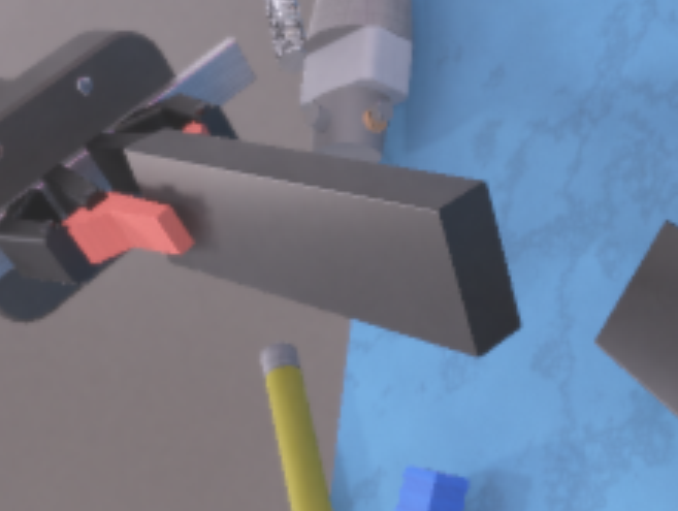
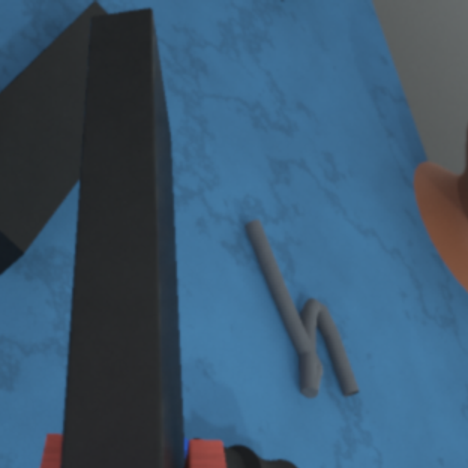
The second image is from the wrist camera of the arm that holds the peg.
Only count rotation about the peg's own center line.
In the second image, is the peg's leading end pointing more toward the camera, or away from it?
away
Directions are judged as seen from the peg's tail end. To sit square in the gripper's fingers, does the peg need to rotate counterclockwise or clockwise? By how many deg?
clockwise, 11.3°
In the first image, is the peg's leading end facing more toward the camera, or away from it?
toward
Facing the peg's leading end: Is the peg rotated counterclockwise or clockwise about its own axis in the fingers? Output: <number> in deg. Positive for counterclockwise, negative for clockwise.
-11.3
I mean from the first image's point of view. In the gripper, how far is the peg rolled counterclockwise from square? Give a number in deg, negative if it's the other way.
-11.3
